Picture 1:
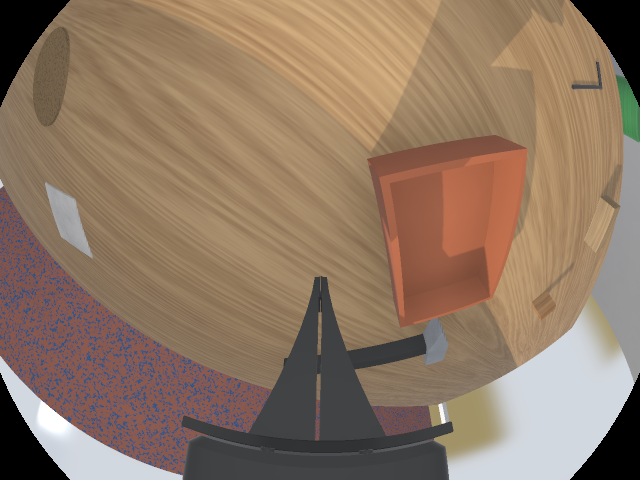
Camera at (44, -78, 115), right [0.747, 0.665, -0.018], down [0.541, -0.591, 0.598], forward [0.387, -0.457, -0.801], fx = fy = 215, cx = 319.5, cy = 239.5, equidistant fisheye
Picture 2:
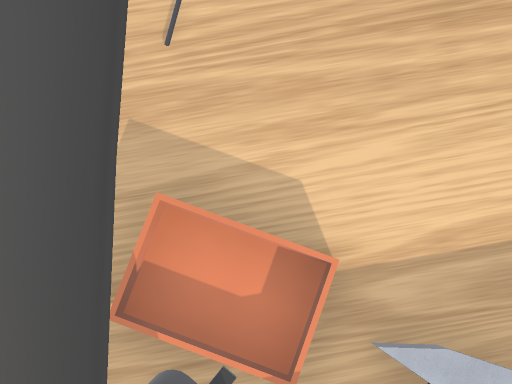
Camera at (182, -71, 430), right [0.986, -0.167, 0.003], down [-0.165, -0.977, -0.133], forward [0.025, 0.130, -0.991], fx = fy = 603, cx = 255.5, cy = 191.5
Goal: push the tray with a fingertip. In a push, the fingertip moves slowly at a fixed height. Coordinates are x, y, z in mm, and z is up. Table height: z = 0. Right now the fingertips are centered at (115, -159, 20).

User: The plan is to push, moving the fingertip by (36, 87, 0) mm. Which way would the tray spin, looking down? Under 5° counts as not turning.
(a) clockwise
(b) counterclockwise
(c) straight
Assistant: a

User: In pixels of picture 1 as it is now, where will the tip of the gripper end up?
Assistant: (458, 235)
